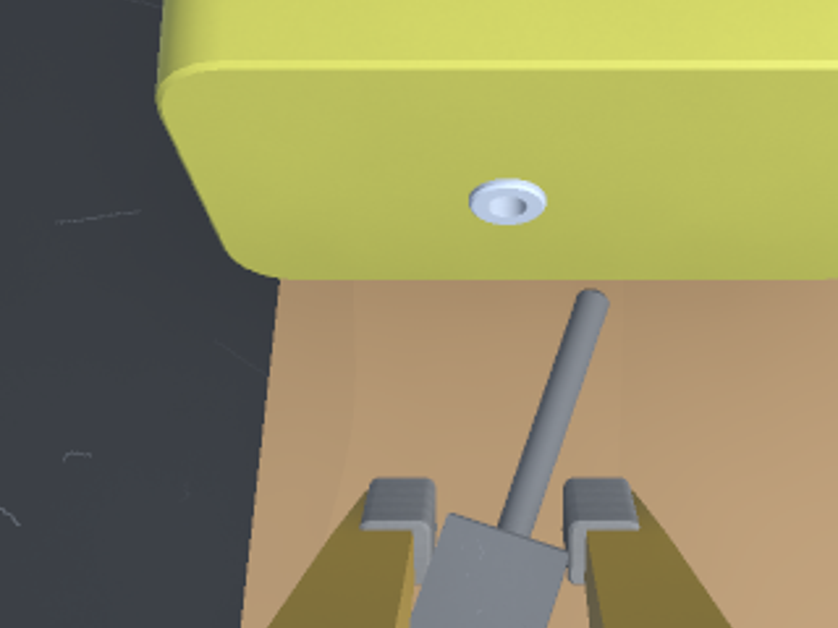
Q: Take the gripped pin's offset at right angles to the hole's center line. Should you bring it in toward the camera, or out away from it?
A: In toward the camera
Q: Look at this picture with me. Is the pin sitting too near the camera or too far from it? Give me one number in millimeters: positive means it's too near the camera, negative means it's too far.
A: -12 mm
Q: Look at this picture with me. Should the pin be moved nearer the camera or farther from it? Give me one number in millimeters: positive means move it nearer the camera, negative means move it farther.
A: +12 mm
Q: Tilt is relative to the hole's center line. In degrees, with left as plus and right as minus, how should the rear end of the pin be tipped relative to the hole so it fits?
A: -18.7°
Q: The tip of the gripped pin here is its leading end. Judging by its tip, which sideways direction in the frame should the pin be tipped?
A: Left
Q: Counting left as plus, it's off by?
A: -12 mm
